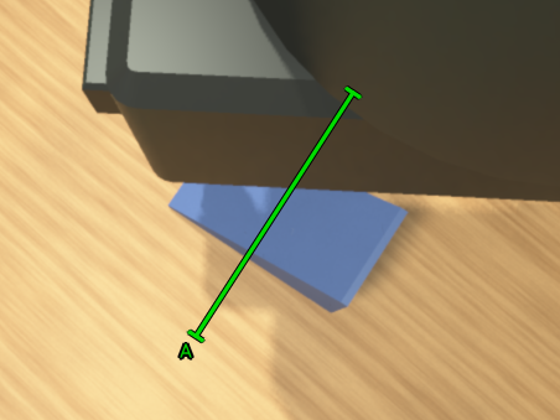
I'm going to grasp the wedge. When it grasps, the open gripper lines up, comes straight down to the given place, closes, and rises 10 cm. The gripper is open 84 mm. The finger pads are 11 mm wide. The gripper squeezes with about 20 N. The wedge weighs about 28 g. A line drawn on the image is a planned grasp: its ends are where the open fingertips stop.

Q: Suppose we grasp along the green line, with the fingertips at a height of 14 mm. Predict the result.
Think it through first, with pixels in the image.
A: Open fingertips: (196, 336) and (353, 92)
Way in: clear.
The fingers overlap it by 7 mm from their tips.
Width at the pads: 28 mm
Once gripped, the pads press on it head-on.
Weight: about 28 g
Center of mass: (300, 228), 8 mm horizontally from the middle of where it's gripped
The pads can hold that.
Answer: It's held firmly, and lifts cleanly.
